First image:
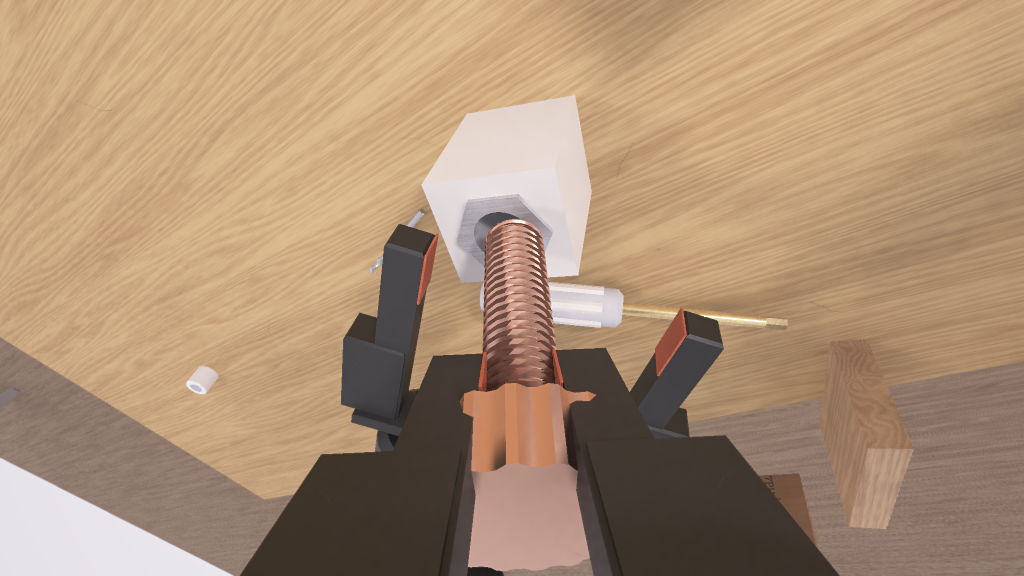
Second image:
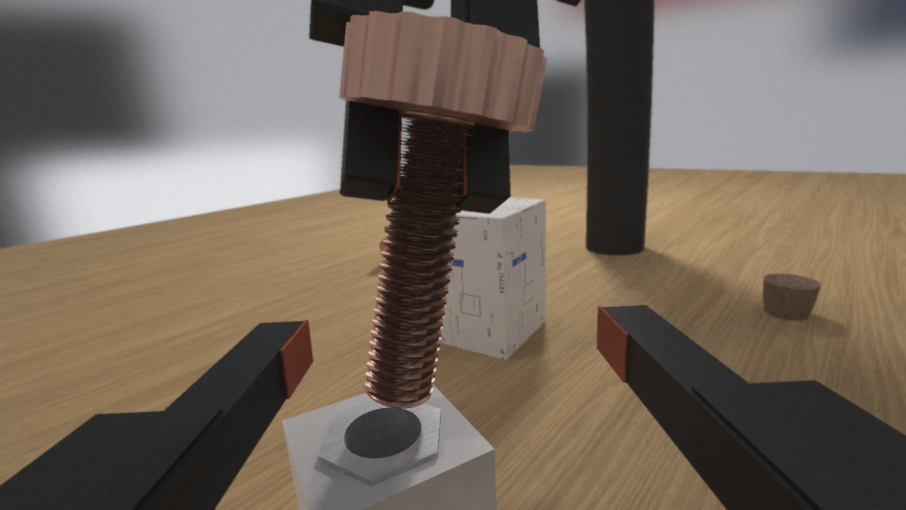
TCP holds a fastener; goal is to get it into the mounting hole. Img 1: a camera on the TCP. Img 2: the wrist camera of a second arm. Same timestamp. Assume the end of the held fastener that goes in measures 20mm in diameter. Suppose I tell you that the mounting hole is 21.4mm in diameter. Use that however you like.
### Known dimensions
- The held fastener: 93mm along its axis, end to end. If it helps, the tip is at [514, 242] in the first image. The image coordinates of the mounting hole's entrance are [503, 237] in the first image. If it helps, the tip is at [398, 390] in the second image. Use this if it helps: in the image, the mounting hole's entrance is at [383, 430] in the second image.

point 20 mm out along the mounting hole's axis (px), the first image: [490, 273]
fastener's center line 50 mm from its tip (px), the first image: [519, 357]
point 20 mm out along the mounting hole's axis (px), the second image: [375, 367]
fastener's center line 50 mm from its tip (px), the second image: [422, 219]
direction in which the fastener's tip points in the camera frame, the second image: [-0.16, 0.96, 0.22]
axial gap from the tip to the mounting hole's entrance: 8.5 mm
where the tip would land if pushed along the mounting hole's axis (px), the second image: [400, 415]
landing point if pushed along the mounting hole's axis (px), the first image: [519, 227]
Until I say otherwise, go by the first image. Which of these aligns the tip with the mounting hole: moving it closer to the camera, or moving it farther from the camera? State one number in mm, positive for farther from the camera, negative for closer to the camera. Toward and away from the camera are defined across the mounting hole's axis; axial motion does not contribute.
6.5
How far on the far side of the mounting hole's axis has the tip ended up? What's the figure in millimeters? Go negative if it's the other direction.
-6.5
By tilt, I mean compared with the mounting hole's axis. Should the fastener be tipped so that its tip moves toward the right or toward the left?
Its tip should move toward the right.
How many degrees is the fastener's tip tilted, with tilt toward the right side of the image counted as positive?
-12°
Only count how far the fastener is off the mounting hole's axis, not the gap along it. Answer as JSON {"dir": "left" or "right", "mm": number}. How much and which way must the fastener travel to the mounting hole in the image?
{"dir": "left", "mm": 4.1}
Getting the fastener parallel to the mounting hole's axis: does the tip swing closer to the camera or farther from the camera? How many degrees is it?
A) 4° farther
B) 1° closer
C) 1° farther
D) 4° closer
D
